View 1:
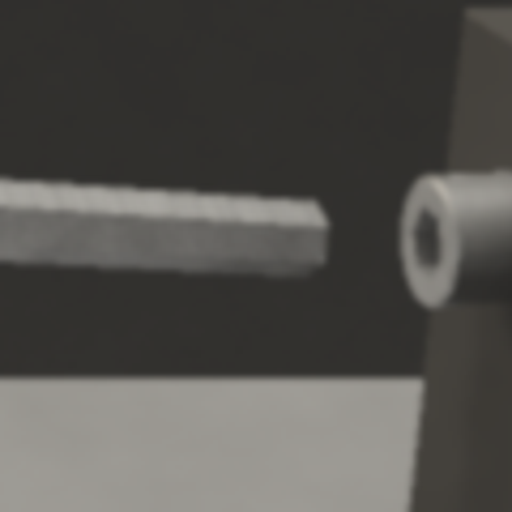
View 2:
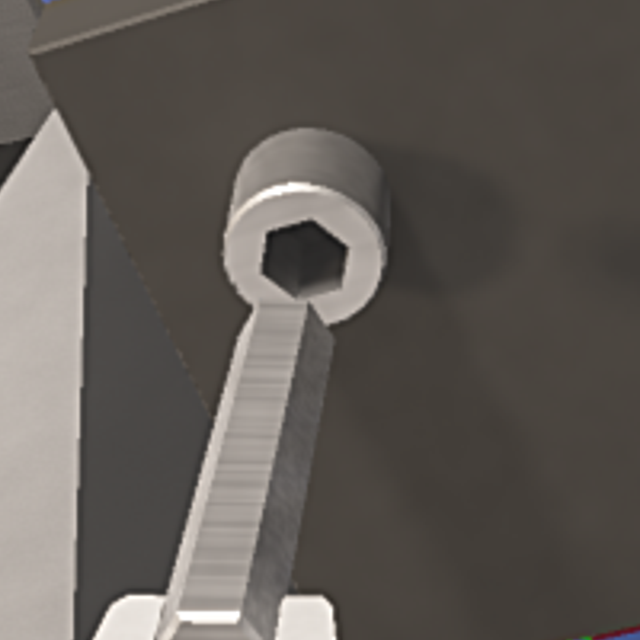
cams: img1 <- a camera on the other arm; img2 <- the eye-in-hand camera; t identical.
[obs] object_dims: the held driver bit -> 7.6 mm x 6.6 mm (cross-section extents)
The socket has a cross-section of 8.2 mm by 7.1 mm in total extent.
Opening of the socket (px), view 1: (427, 243)
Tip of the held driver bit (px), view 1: (315, 240)
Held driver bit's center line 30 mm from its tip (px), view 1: (42, 223)
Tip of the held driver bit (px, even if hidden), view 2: (287, 335)
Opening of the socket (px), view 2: (304, 260)
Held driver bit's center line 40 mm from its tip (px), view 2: (222, 617)
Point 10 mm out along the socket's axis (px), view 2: (295, 324)
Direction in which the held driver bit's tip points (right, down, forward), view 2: [0.01, -0.58, 0.81]
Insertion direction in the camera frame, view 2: [0.00, -0.68, 0.73]
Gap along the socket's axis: 13.1 mm
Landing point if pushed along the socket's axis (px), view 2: (299, 249)
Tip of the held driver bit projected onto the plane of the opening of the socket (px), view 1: (428, 233)

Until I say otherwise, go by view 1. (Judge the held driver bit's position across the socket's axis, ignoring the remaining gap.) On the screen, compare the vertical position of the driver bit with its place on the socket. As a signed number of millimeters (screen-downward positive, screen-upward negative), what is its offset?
-1.0 mm

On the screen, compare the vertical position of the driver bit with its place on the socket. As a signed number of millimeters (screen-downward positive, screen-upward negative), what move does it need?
+1.0 mm

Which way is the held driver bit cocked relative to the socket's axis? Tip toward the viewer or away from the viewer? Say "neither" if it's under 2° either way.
Away

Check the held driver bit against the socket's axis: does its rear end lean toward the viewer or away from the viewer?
Toward

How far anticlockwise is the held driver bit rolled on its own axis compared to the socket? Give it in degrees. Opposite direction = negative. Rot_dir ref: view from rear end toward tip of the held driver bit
-17.9

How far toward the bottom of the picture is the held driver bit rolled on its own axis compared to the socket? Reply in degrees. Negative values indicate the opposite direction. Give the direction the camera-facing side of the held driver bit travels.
17.9

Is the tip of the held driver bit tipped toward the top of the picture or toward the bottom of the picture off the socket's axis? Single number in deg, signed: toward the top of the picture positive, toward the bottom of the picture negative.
-6.0

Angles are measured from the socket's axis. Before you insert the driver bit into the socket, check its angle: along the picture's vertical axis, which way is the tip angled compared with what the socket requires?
Down

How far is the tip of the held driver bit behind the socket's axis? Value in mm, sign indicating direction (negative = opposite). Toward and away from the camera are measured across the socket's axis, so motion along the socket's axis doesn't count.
-0.4

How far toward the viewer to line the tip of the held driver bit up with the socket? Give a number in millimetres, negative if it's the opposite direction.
-0.4
